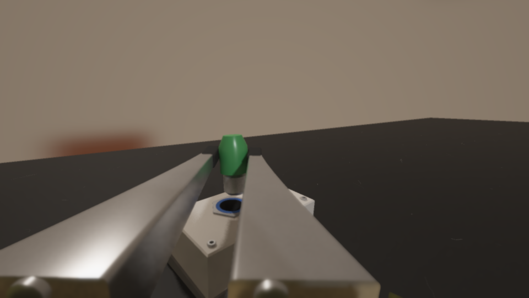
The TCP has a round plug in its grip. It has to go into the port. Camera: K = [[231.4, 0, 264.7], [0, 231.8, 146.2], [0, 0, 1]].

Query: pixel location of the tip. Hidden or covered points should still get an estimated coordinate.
(235, 192)
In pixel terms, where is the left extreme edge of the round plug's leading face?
(227, 193)
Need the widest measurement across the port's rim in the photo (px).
24 px
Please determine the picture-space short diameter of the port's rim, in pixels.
12 px
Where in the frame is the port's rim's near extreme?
(231, 211)
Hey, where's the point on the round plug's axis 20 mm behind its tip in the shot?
(234, 162)
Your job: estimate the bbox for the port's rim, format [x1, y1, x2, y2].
[219, 199, 243, 211]
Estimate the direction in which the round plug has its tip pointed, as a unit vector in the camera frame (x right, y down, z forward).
[0.04, 0.99, 0.16]
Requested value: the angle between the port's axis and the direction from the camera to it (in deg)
61.2°
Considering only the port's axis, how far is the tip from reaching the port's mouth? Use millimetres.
7 mm
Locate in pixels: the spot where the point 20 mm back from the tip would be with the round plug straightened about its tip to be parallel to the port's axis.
(236, 163)
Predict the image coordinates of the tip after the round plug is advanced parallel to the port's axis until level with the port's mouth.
(235, 203)
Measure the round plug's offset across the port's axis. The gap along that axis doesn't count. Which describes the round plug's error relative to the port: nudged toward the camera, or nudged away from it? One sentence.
It's nudged away from the camera.
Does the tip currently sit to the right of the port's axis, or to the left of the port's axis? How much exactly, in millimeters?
Right, 3 mm
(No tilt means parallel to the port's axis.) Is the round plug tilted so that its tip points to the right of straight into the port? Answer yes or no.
yes
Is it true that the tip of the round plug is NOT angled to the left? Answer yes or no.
yes
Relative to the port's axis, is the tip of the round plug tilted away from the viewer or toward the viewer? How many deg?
Toward, 6.2°
